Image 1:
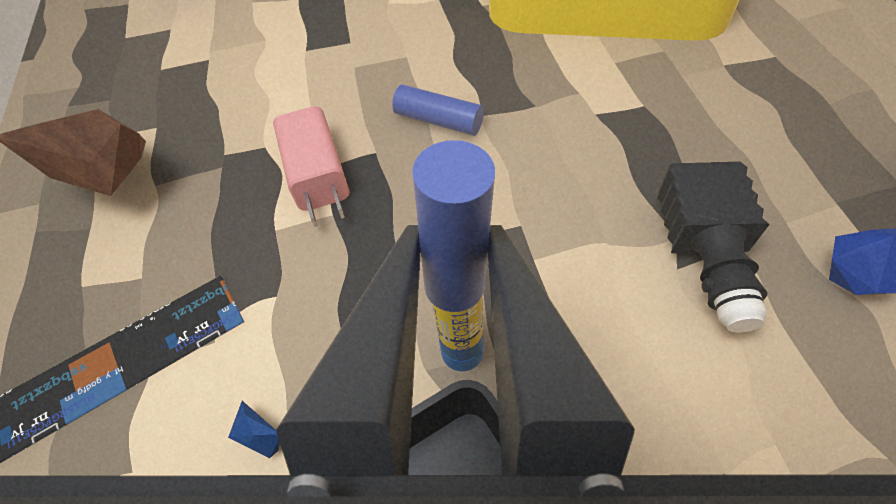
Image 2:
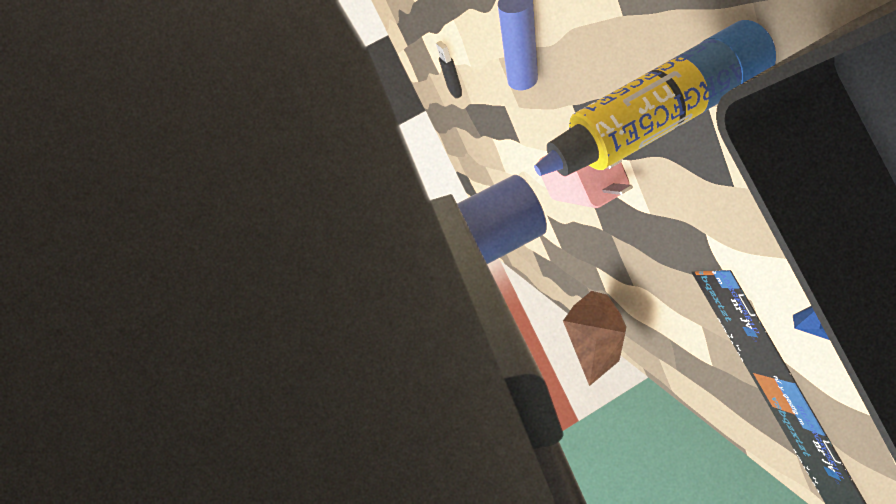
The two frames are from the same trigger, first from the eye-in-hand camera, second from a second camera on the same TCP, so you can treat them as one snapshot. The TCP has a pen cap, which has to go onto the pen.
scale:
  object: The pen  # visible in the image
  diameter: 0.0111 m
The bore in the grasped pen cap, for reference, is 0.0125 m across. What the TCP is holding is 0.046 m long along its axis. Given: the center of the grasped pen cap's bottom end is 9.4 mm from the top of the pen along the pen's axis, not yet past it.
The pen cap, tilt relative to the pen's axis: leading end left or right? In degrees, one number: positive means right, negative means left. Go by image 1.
-3

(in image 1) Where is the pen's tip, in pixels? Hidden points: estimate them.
(453, 262)

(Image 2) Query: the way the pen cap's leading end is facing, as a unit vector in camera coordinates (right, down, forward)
[0.88, -0.46, 0.13]

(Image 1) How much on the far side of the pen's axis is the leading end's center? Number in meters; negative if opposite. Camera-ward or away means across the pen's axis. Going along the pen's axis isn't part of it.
-0.013

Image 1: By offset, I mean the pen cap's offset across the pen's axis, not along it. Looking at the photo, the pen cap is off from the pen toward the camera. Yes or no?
Yes

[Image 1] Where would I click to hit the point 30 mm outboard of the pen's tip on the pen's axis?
(446, 198)

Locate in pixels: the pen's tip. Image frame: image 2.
(537, 170)

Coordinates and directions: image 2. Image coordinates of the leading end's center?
(529, 204)

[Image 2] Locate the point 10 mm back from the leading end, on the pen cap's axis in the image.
(492, 223)

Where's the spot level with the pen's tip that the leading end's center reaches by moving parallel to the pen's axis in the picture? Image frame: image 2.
(562, 185)

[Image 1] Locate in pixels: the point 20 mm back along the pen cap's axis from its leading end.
(454, 243)

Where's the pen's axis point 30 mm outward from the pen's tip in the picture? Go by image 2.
(437, 227)

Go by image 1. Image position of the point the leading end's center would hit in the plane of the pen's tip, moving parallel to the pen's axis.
(456, 301)

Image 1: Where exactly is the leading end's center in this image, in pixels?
(454, 285)
